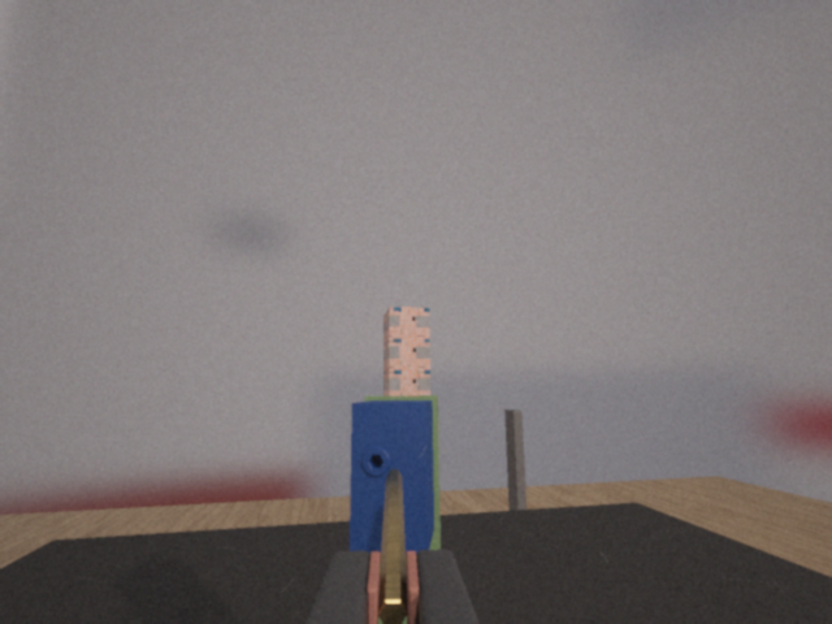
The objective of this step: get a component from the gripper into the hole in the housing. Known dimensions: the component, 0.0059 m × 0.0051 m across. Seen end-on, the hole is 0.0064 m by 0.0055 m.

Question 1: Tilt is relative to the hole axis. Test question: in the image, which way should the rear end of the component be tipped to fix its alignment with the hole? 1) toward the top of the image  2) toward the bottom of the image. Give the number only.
1

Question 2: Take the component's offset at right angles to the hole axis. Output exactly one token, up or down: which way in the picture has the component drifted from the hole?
down

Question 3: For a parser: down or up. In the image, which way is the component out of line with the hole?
down

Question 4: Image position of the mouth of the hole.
(375, 462)

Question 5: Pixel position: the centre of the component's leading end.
(394, 476)

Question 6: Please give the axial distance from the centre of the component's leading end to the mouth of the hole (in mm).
22.6 mm

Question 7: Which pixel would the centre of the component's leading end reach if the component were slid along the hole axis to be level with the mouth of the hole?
(403, 465)

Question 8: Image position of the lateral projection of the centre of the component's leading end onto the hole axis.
(363, 472)
